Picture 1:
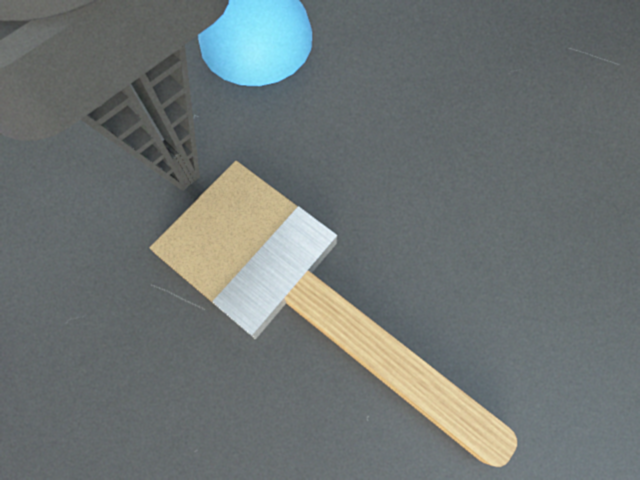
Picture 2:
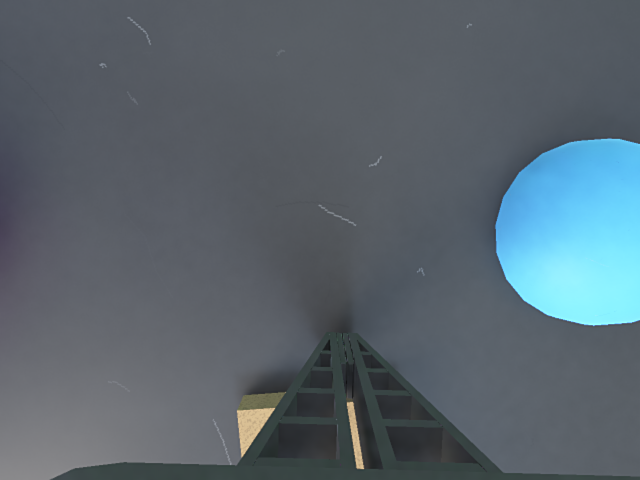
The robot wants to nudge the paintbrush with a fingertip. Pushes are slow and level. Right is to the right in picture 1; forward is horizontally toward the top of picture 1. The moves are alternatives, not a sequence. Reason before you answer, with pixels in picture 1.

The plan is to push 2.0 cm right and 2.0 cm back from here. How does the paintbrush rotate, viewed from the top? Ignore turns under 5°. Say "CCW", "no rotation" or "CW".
Center of mass: (295, 285)
Path: (184, 177) to (218, 210)
The line of the push goes through the center of mass.
That leaves almost no lever to turn it.
Answer: no rotation

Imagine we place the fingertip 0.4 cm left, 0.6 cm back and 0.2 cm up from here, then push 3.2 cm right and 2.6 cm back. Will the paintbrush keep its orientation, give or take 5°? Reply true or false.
Center of mass: (295, 285)
Path: (174, 185) to (229, 229)
Looking along the push, its line passes 0.2 cm left of the center of mass.
That leaves almost no lever to turn it.
Answer: true

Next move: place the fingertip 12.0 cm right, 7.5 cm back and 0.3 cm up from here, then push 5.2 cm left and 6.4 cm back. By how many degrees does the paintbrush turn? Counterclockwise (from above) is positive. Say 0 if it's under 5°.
Center of mass: (295, 285)
Path: (407, 307) to (302, 447)
Looking along the push, its line passes 5.1 cm left of the center of mass.
Pushing on the left turns it clockwise.
Answer: -40

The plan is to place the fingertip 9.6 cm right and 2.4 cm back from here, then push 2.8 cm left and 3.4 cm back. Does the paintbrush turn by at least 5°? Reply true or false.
Center of mass: (295, 285)
Path: (356, 216) to (303, 276)
The line of the push goes through the center of mass.
That leaves almost no lever to turn it.
Answer: false

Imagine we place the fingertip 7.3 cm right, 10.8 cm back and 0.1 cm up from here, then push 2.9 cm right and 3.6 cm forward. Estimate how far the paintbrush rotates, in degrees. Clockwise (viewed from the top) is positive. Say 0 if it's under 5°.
Center of mass: (295, 285)
Path: (313, 377) to (370, 304)
Looking along the push, its line passes 3.6 cm right of the center of mass.
Pushing on the right turns it counterclockwise.
Answer: -22

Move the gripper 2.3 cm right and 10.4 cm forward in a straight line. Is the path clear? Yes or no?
Path of the gripper's tip: (184, 177) to (237, 33)
Height above the table: 0.5 cm to 0.5 cm
After 6.7 cm, a finger hits the dome at (220, 70).
Answer: No

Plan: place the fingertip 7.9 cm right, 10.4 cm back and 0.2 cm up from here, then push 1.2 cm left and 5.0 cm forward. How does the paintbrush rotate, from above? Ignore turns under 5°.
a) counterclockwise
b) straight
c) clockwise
Center of mass: (295, 285)
Path: (326, 367) to (303, 267)
Looking along the push, its line passes 0.6 cm right of the center of mass.
Pushing on the right turns it counterclockwise.
Answer: a

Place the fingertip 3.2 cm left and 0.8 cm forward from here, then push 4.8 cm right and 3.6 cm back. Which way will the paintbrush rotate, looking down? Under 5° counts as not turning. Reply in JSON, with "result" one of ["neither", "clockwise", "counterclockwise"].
Center of mass: (295, 285)
Path: (129, 165) to (208, 223)
Looking along the push, its line passes 0.1 cm right of the center of mass.
That leaves almost no lever to turn it.
Answer: {"result": "neither"}
